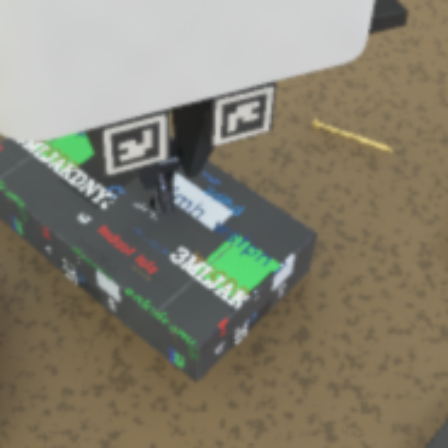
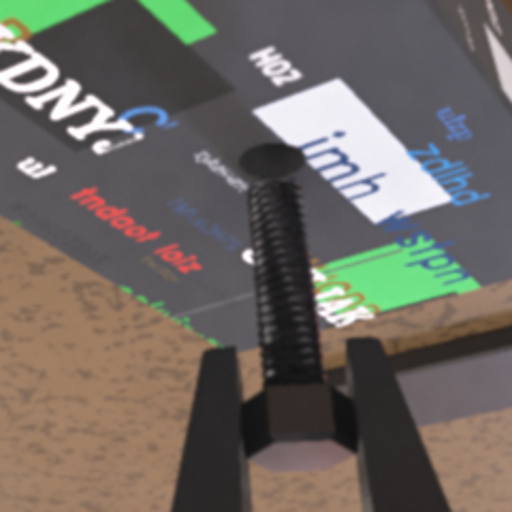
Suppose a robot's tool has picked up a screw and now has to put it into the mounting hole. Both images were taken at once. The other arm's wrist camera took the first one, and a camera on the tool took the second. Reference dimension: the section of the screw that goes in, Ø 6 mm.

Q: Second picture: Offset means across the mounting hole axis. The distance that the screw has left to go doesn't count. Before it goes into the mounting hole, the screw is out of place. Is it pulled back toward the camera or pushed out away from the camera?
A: Pushed out

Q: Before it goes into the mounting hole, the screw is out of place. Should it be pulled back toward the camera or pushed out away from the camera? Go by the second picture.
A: Pulled back
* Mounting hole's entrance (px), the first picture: (161, 202)
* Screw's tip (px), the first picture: (165, 208)
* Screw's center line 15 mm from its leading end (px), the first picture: (164, 175)
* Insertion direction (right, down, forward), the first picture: [0.00, 0.67, 0.75]
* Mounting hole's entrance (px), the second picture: (272, 160)
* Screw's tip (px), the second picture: (275, 189)
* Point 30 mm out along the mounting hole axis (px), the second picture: (303, 479)
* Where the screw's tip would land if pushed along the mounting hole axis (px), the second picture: (273, 178)
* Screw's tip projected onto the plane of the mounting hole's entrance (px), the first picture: (165, 211)

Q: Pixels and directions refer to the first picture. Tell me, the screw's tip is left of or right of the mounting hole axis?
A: Right
